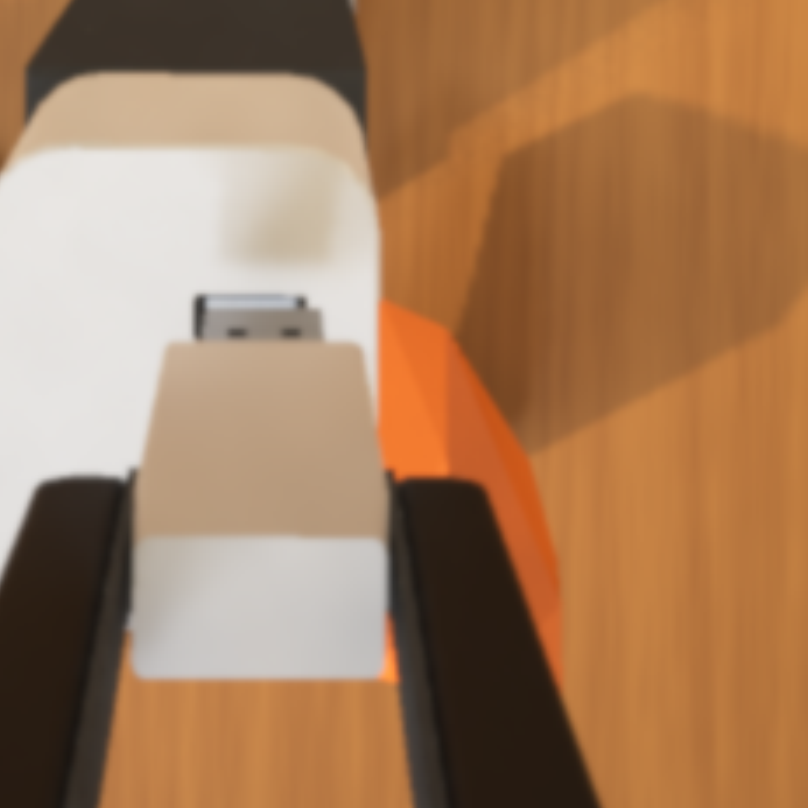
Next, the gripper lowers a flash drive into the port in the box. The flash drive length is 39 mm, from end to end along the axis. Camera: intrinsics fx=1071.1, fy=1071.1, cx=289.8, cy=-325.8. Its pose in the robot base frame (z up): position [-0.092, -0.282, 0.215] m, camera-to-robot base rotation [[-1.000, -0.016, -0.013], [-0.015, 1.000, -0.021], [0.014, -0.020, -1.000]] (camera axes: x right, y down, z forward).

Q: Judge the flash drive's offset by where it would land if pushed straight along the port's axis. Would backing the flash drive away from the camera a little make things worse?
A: No
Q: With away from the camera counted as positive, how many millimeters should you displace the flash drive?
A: 2.0 mm
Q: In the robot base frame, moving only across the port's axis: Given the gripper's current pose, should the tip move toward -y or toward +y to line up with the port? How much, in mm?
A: +y, 2.0 mm
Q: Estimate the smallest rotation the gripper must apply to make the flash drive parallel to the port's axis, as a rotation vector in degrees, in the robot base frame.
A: [-6, 0, 0]
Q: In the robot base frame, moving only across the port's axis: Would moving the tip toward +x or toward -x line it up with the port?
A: +x
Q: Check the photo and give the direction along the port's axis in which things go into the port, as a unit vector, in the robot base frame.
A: [0.00, 0.00, -1.00]
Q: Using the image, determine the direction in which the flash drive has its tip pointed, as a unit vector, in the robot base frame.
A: [0.00, 0.10, -0.99]
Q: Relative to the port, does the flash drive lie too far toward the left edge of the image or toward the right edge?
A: It lies too far toward the right edge.
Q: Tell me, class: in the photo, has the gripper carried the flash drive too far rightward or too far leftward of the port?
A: It has carried it too far rightward.
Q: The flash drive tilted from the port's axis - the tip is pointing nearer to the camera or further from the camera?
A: Further
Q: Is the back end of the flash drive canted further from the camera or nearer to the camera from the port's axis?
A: Nearer
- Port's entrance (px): (250, 317)
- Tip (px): (264, 329)
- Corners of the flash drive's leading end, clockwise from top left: (206, 306), (322, 306), (321, 353), (205, 352)
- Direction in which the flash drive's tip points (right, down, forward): [-0.02, 0.12, 0.99]
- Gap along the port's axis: 5.6 mm
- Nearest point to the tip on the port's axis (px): (249, 349)
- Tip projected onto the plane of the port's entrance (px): (264, 299)
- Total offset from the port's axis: 2.5 mm
